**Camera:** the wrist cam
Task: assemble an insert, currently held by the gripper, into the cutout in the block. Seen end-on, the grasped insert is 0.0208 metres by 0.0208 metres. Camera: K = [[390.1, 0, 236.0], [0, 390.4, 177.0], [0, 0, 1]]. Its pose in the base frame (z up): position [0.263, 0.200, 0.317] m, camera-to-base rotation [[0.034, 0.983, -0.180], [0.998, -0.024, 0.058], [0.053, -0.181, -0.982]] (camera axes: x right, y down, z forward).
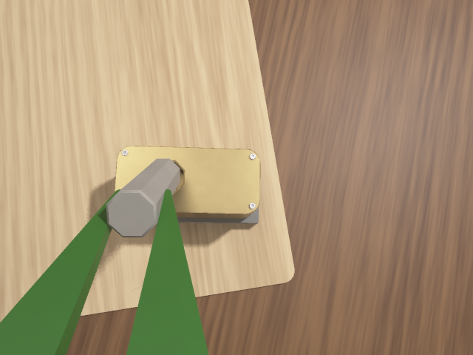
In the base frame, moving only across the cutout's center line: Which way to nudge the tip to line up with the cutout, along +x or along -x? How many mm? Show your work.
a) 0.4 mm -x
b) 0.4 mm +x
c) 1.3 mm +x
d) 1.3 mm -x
Move right ≈ 0.3 mm, along [0.03, 1.00, 0.00]
Move toward the bottom of the picture ≈ -1.3 mm, along [1.00, -0.03, 0.00]
x: 0.3 × 0.03 + -1.3 × 1.0 = -1.3 mm
Answer: d
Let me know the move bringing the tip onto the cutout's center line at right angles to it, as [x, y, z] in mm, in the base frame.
[-1.3, 0.4, 0.0]
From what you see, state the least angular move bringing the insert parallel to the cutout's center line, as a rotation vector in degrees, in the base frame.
[-2, -22, 0]
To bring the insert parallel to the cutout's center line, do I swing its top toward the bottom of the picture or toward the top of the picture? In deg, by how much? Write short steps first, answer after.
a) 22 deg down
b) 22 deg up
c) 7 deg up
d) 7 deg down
Tip at (164, 174)
50 mm back along its center line: (149, 192)
If it were straight, that would be at (151, 156)
The difference has a component of 34.9 px toward the bottom of the picture
At about 1.89 px/mm, that's 34.9 / 1.89 = 18.5 mm
Its top leans asin(18.5 / 50) = 22° that way, so its tip points toward the top of the picture
Answer: b
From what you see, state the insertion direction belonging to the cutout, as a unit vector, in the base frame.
[0.00, 0.00, -1.00]
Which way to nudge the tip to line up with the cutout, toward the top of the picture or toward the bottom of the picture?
Up
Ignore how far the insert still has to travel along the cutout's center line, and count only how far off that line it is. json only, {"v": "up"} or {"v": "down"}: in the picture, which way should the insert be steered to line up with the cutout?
{"v": "up"}
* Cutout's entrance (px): (167, 176)
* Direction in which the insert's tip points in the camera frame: [-0.03, -0.19, 0.98]
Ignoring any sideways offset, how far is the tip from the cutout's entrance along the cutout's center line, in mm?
Unclear from nearly end-on: about 0 to 28 mm. A look from the side would settle it.
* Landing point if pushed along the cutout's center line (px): (166, 178)
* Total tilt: 22 deg
